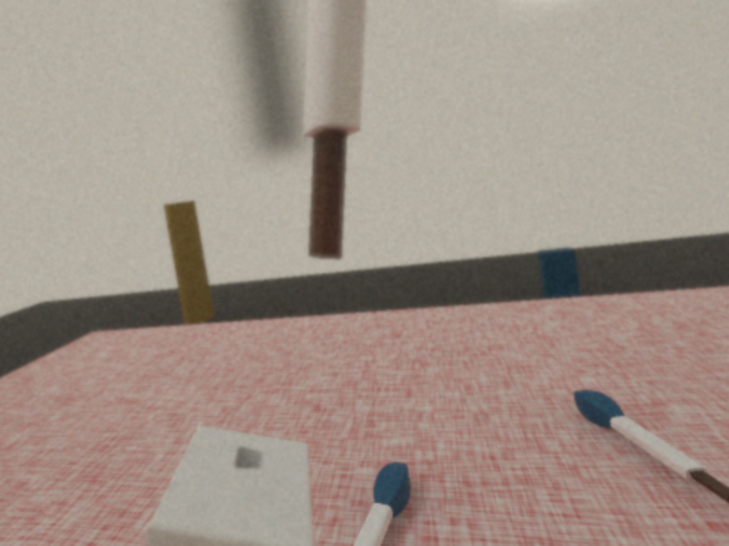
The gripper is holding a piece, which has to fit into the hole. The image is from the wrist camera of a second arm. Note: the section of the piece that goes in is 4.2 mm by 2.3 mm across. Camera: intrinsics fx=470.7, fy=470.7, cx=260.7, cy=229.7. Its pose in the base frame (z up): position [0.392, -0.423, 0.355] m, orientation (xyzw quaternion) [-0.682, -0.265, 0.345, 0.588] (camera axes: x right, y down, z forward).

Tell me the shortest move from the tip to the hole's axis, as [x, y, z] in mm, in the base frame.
[-5.4, -1.6, 1.2]
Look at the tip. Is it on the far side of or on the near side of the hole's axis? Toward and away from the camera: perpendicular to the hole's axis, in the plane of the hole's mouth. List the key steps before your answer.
Tip at (325, 258), hole at (249, 458)
Gap along the axis ≈ 22.0 mm
Pushed straight in, it lands at (296, 480)
Its miss has a component of 13.6 px to the near side
Scale that way ≈ 5.02 px/mm
Offset = 13.6 / 5.02 = 2.7 mm
Answer: Near side
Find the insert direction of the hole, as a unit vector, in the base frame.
[-0.13, -0.26, -0.96]
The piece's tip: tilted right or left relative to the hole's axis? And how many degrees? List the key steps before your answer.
Tip at (325, 258)
20 mm back along its center line: (334, 53)
If it were straight, that would be at (352, 53)
The difference has a component of 17.8 px left
At about 10.36 px/mm, that's 17.8 / 10.36 = 1.7 mm
Its tail end leans asin(1.7 / 20) = 5° that way, so its tip points right
Answer: Right, 5°
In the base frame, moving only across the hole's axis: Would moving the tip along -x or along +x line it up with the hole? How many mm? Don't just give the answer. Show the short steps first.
Move right ≈ -5.0 mm, along [0.68, 0.68, -0.28]
Move to the far side ≈ 2.7 mm, along [-0.72, 0.69, -0.09]
x: -5.0 × 0.68 + 2.7 × -0.72 = -5.3 mm
Answer: -x, 5.3 mm
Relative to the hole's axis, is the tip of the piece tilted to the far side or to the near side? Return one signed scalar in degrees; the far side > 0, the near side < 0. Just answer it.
0
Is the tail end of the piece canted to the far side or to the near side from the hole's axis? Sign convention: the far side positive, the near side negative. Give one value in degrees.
0
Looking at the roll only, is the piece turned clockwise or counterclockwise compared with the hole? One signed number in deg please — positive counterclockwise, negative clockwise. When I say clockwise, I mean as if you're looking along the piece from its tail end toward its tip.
17
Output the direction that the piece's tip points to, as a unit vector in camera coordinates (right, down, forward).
[-0.04, 1.00, 0.00]
